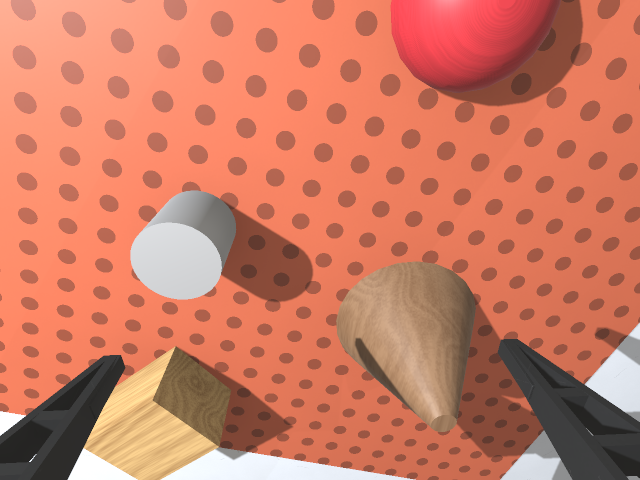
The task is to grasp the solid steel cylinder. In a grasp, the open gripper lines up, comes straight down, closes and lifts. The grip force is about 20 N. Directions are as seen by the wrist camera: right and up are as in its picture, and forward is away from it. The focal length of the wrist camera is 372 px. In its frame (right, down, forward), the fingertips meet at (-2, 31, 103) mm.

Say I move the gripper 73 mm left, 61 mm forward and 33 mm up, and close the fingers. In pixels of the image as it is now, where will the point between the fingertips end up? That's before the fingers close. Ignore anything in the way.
(151, 236)

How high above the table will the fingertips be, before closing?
17 mm

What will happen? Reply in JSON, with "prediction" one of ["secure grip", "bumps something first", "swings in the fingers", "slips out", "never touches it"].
{"prediction": "secure grip"}

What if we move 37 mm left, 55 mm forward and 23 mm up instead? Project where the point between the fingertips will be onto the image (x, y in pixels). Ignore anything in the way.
(229, 259)

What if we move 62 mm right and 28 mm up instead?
(538, 253)

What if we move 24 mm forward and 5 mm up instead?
(314, 316)

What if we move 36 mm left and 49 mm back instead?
(62, 457)

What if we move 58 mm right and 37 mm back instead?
(634, 416)

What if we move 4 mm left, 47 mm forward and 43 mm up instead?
(306, 211)

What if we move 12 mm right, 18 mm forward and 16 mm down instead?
(352, 384)

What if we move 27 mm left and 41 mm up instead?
(215, 204)
